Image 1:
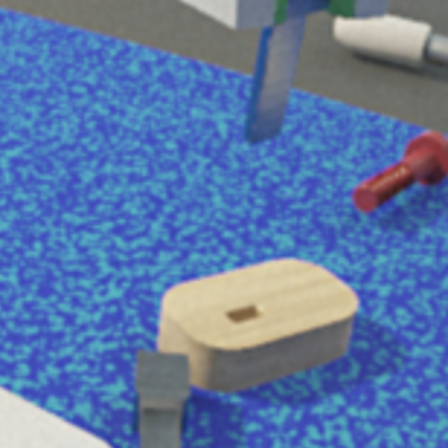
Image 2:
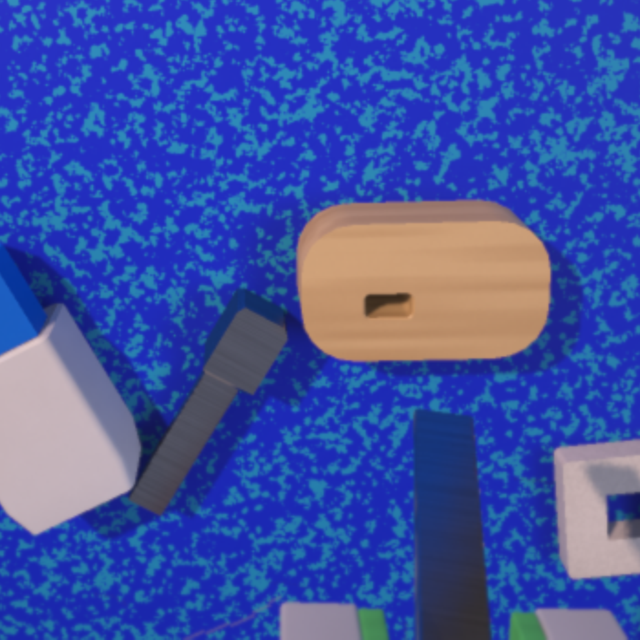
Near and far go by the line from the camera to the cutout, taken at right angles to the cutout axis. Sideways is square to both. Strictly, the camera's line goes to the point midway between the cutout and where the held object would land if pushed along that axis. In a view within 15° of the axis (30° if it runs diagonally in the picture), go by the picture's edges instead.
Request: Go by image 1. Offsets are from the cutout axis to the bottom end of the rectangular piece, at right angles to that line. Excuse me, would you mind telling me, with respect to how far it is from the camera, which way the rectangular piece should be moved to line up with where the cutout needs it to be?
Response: Nearer the camera
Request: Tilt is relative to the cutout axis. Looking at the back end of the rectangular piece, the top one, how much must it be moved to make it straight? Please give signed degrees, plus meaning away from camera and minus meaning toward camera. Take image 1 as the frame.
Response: +20°
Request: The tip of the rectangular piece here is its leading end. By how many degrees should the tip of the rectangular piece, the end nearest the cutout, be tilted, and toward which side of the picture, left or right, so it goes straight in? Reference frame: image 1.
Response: 3° to the right
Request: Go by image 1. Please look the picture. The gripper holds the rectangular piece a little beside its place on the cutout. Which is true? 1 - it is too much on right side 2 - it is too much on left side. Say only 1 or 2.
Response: 2
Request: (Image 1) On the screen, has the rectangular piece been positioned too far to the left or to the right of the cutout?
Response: It has been positioned too far to the left.
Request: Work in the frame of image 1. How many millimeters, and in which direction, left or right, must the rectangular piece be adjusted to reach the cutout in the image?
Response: 1.9 mm, right
